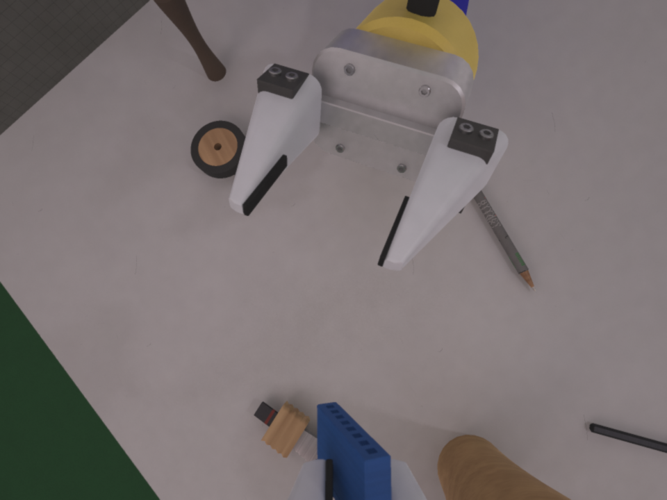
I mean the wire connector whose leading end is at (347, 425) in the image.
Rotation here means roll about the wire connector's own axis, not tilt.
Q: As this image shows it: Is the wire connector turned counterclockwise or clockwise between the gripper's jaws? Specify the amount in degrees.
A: 20° counterclockwise
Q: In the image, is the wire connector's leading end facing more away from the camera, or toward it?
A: toward
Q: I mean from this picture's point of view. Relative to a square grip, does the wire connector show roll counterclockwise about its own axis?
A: yes
